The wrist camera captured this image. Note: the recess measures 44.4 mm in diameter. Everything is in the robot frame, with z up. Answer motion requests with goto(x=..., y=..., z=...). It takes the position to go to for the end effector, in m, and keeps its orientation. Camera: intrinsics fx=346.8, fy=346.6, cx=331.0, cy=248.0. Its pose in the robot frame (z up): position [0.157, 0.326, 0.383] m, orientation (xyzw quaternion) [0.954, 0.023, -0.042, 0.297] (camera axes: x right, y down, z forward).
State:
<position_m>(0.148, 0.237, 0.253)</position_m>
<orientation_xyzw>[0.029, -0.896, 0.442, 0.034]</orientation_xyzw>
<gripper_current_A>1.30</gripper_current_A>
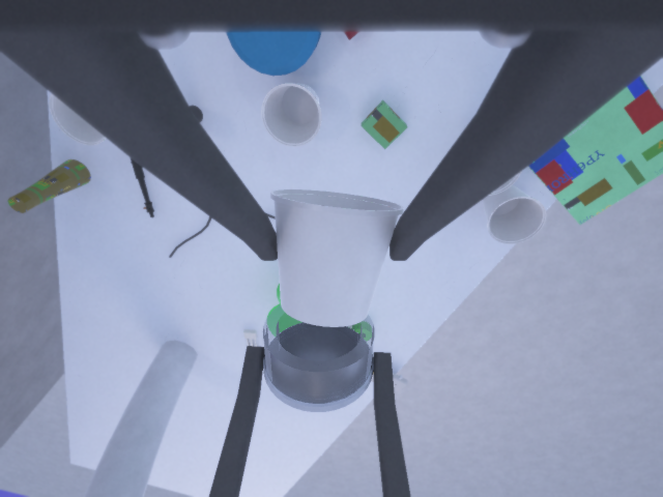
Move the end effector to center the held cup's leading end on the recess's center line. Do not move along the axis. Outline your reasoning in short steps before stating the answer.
Now at (0.148, 0.237, 0.253)
Move by (-0.003, -0.001, -0.007)
x: 0.148 - 0.003 = 0.145
y: 0.237 - 0.001 = 0.236
z: 0.253 - 0.007 = 0.246
=> goto(x=0.145, y=0.236, z=0.246)
